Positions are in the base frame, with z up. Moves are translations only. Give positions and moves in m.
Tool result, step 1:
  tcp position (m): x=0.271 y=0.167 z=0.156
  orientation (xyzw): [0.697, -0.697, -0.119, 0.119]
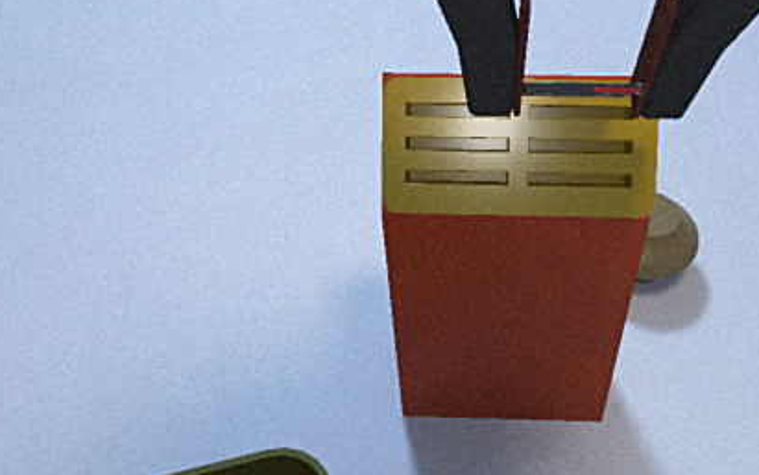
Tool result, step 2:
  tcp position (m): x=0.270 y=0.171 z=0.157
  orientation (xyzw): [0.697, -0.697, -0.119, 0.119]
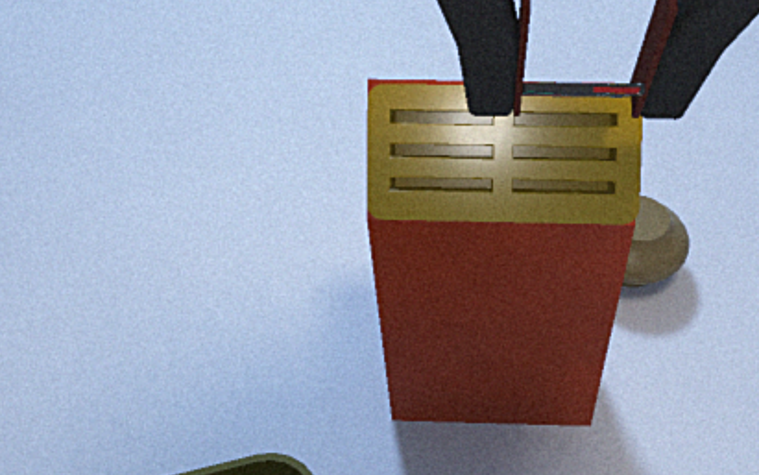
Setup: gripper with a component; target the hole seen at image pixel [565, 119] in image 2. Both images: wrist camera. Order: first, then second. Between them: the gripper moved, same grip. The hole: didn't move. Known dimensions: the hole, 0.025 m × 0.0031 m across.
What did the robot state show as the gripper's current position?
x=0.270 y=0.171 z=0.157
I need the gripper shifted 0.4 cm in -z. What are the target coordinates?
x=0.270 y=0.171 z=0.153
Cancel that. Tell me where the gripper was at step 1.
x=0.271 y=0.167 z=0.156
